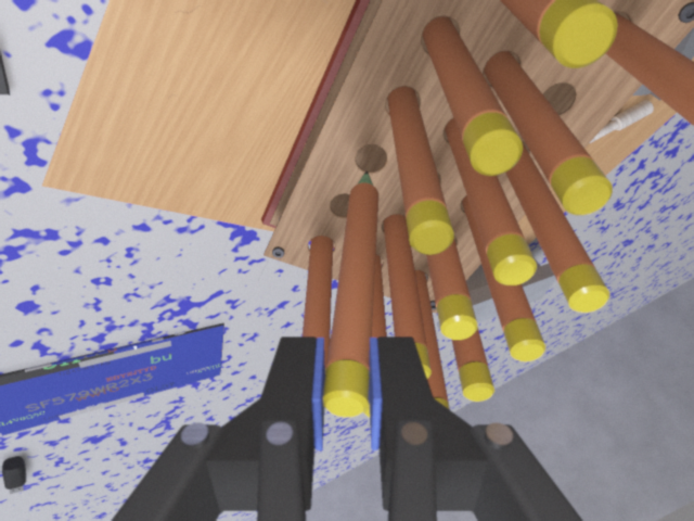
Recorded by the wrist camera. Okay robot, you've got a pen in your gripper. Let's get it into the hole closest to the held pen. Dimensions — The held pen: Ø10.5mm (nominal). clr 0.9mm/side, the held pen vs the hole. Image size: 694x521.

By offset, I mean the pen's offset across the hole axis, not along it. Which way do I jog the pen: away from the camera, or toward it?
toward
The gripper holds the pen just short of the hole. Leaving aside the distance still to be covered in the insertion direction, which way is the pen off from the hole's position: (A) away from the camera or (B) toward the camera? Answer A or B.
A
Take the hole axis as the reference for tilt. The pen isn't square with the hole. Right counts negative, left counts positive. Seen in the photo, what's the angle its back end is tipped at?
5°
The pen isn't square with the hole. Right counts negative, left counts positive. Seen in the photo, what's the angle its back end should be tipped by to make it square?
-5°
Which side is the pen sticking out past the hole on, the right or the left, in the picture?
left
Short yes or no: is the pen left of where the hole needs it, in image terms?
Yes
